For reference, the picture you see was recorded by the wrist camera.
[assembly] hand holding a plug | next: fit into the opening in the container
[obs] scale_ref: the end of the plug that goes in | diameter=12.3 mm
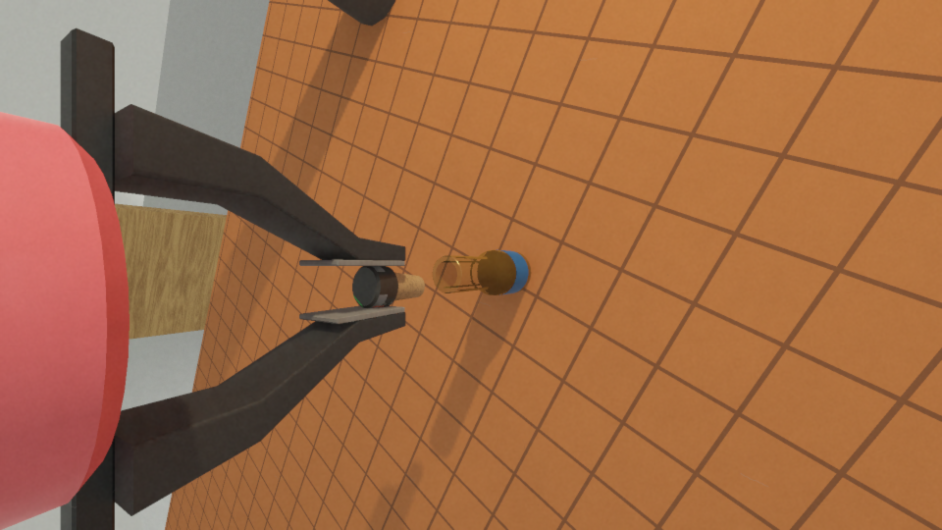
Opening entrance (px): (446, 274)
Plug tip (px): (416, 286)
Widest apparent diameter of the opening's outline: 27 px
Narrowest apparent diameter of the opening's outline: 21 px
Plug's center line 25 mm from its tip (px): (373, 286)
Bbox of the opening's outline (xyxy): [435, 260, 457, 288]
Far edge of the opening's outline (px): (435, 275)
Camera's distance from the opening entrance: 16.2 cm
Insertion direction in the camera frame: [0.57, 0.00, 0.82]
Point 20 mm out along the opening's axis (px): (416, 275)
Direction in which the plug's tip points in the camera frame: [0.58, 0.05, 0.81]
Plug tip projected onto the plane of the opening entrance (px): (428, 285)
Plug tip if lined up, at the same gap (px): (434, 274)

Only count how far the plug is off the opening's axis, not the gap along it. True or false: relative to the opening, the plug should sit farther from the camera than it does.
False

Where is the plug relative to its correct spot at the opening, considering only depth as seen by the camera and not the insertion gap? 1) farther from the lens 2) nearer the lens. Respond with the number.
1

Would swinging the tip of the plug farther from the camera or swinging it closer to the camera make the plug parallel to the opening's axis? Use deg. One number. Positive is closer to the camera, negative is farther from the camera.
-1

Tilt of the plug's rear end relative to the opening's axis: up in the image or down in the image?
Up

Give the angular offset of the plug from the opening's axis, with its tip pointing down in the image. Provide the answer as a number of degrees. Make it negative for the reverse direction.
+3
